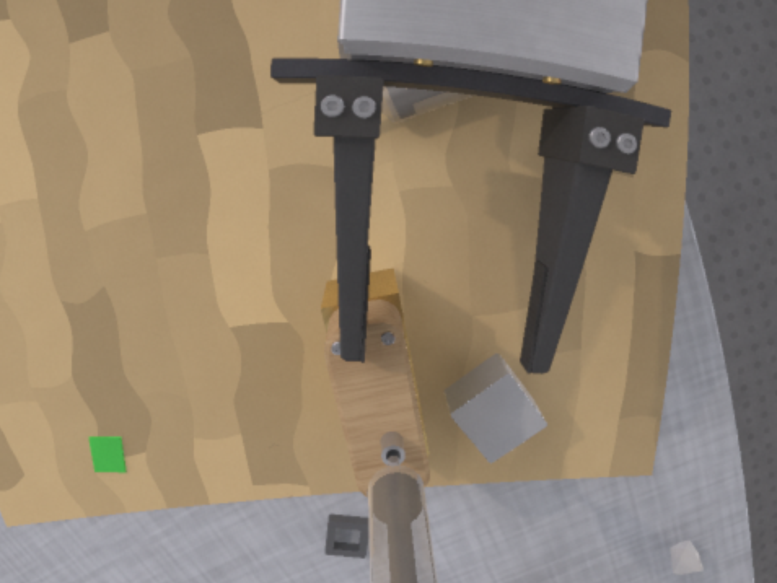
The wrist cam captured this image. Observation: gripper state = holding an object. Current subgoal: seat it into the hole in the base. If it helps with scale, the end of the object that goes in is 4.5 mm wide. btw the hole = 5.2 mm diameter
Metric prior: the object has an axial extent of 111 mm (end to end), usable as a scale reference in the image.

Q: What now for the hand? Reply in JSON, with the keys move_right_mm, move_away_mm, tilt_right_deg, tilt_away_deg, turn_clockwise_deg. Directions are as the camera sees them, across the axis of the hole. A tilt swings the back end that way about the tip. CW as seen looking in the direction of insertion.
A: {"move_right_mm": 0.0, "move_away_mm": 0.0, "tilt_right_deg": 0, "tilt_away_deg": 0, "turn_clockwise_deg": 0}

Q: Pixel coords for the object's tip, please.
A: (393, 460)

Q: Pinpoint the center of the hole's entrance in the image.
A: (393, 455)

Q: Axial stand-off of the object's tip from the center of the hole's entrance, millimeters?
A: 3.2 mm

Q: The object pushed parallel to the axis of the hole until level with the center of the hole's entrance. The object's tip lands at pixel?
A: (393, 455)
